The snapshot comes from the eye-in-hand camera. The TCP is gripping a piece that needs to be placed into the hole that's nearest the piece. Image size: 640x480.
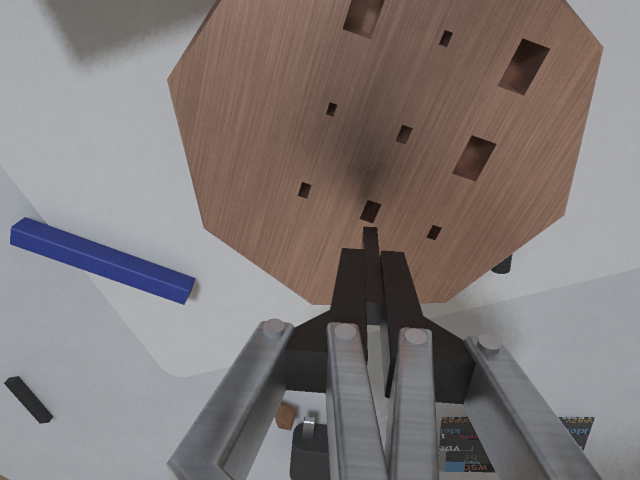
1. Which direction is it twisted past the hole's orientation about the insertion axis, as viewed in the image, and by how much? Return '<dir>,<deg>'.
counterclockwise,16

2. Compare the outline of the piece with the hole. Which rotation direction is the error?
Counterclockwise

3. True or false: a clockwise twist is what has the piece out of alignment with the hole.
False

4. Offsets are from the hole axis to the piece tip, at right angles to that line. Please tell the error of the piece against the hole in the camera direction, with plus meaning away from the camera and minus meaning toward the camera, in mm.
+2 mm

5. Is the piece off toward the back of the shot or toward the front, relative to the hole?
Toward the back

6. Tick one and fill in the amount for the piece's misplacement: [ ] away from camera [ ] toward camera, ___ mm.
Away from camera, 2 mm

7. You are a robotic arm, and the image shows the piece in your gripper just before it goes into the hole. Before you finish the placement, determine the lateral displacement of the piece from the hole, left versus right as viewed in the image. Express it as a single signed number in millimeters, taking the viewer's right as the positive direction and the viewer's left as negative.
-1 mm
